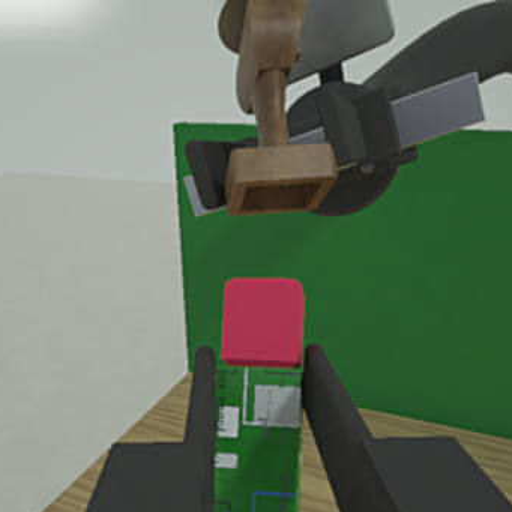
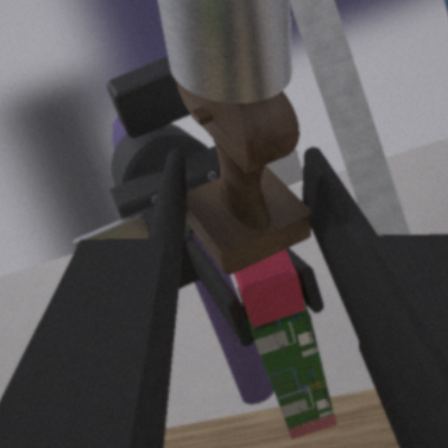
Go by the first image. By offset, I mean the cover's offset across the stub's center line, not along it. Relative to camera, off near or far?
Far

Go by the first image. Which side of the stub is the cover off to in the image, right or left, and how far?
Right, 2.2 mm

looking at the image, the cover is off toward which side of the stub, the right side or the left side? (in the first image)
the right side

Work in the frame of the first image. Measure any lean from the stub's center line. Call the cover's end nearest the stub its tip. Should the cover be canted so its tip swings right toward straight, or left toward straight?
Left

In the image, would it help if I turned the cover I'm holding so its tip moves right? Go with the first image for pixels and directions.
No
